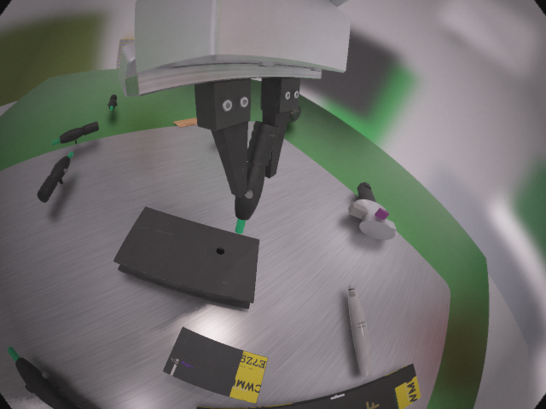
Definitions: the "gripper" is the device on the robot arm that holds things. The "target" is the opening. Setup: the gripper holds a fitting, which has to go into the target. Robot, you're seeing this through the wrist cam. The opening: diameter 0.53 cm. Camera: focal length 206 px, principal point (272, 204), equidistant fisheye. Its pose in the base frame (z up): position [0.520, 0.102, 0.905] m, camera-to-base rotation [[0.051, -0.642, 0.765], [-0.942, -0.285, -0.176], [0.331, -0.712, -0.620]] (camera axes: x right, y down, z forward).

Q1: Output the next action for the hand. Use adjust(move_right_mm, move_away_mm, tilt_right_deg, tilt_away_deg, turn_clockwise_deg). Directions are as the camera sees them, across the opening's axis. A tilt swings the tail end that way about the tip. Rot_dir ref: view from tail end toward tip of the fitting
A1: adjust(-7.2, -5.8, 4, -15, 0)
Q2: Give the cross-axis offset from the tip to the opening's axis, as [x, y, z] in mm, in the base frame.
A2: [-5.5, 7.4, 0.0]
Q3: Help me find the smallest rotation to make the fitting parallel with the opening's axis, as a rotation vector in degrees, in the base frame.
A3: [3, -15, 0]
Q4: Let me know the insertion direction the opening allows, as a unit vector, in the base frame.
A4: [0.00, 0.00, -1.00]
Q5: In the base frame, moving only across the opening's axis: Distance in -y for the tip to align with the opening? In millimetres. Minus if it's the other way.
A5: -7
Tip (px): (238, 231)
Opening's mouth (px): (220, 250)
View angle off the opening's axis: 35°
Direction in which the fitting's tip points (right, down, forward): [-0.28, 0.87, 0.41]
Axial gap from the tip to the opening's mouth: 16 mm
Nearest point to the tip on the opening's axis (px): (224, 235)
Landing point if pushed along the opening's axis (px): (233, 247)
